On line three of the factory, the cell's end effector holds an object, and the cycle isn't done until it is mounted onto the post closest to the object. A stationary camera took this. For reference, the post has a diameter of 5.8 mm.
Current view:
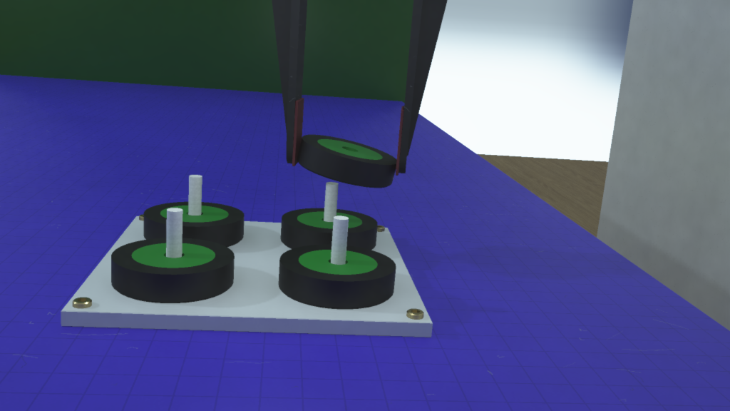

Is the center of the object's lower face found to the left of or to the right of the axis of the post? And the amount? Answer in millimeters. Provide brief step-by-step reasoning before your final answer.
Bottom at (344, 172), post at (332, 183)
Gap along the axis ≈ 6.0 mm
Pushed straight on, it lands at (343, 184)
Its miss has a component of 11.2 px to the right
Scale that way ≈ 2.17 px/mm
Offset = 11.2 / 2.17 = 5.2 mm
Final answer: 5.2 mm right

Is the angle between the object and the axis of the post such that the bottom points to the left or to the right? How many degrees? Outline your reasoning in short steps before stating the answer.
Bottom at (344, 172)
10 mm back along its center line: (349, 151)
If it were straight, that would be at (345, 150)
The difference has a component of 3.9 px to the right
At about 2.19 px/mm, that's 3.9 / 2.19 = 1.8 mm
Its rear end leans asin(1.8 / 10) = 10° that way, so its bottom points to the left
Final answer: 10° left

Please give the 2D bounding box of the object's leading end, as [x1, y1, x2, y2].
[296, 156, 391, 188]

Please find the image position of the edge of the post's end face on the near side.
(332, 184)

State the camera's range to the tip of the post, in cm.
34.1 cm

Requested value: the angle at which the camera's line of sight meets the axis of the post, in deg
78

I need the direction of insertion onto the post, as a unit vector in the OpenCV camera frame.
[-0.08, 0.97, 0.23]

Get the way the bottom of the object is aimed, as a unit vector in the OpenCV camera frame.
[-0.25, 0.94, 0.25]
